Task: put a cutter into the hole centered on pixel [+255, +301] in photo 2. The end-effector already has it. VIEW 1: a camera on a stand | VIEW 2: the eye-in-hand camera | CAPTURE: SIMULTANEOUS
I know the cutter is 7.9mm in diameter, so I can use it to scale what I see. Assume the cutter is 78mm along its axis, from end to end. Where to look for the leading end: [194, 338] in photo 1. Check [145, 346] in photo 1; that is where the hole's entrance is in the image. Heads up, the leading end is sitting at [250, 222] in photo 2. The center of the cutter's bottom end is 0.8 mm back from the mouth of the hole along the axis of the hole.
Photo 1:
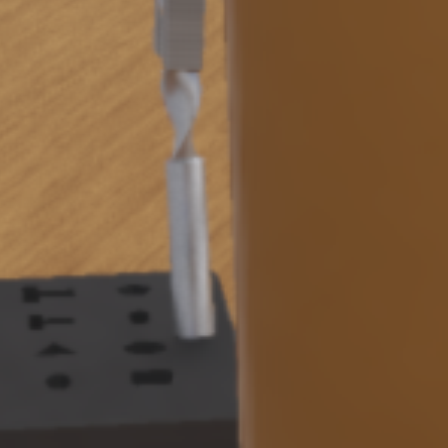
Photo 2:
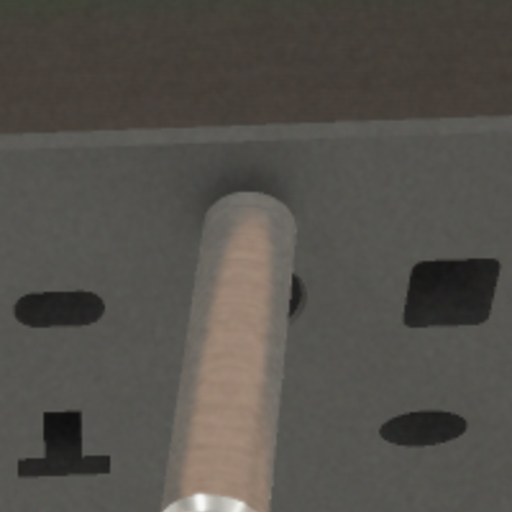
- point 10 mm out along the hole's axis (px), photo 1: [143, 297]
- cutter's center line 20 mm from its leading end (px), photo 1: [188, 235]
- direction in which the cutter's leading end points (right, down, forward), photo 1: [0.05, 1.00, -0.07]
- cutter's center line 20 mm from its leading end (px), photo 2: [230, 388]
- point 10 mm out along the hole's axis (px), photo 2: [269, 379]
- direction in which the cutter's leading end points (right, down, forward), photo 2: [0.14, -0.76, 0.64]
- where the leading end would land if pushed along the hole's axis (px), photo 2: [249, 216]
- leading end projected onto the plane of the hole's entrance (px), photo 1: [194, 341]
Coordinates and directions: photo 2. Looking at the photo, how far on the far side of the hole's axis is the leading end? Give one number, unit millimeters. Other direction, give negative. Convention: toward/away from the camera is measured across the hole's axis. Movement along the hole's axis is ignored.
-10
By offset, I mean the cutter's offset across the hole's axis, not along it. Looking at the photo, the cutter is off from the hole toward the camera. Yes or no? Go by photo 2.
Yes
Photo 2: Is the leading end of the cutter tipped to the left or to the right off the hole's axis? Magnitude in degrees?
11 degrees right
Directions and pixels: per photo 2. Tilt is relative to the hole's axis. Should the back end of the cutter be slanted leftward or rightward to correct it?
It should be slanted rightward.
